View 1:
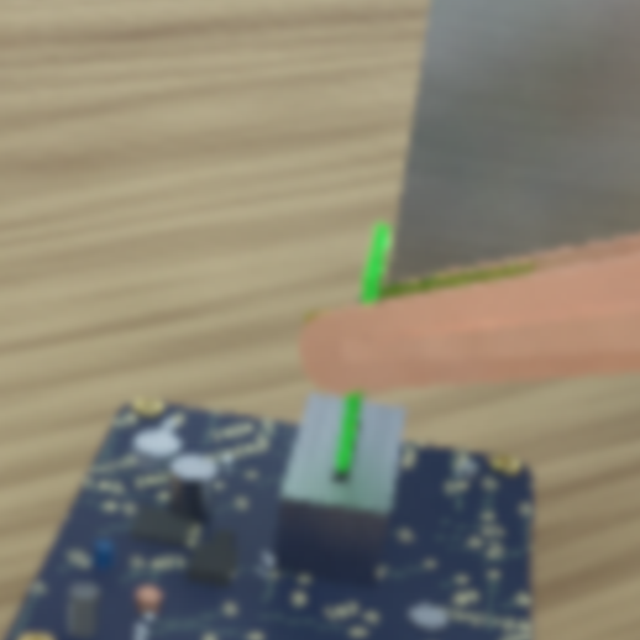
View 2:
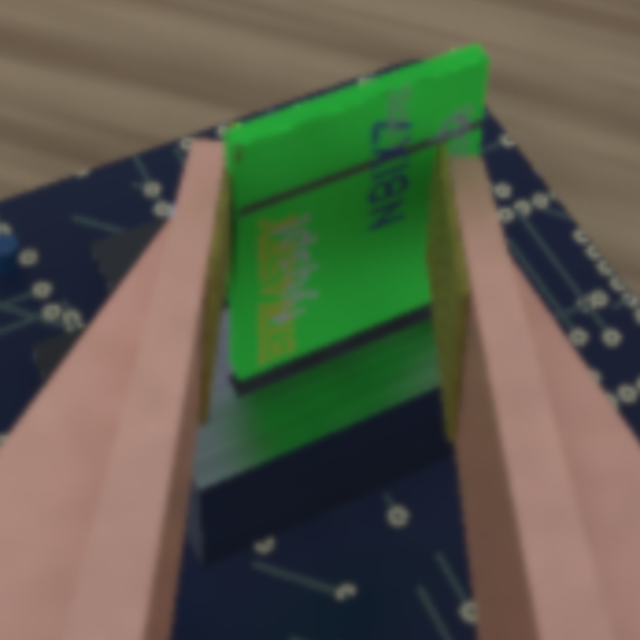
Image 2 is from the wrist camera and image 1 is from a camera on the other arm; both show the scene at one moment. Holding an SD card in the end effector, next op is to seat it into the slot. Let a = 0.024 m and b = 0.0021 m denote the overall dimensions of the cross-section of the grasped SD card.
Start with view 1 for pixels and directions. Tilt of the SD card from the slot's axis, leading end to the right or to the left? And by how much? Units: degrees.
0.0°

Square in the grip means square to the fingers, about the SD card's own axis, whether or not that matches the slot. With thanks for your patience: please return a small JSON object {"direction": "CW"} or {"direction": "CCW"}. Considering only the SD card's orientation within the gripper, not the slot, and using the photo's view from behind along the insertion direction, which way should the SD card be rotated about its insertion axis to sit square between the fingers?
{"direction": "CW"}

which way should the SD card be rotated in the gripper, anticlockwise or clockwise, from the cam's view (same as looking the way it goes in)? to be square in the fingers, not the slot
clockwise
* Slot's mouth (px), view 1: (347, 449)
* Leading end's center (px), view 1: (348, 437)
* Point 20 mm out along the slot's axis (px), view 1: (364, 335)
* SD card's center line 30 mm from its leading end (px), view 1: (375, 262)
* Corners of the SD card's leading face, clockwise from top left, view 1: (349, 406), (361, 407), (347, 471), (334, 469)
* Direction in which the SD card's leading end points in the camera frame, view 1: [-0.07, 0.86, 0.50]
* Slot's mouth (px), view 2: (348, 339)
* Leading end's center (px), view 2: (348, 325)
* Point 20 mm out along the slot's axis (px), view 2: (355, 203)
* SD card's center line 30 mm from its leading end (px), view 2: (359, 108)
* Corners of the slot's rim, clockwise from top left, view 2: (226, 375), (451, 284), (464, 304), (238, 398)
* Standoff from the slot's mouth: 2 mm
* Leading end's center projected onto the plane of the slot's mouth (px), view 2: (347, 339)
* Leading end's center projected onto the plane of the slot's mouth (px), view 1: (346, 449)
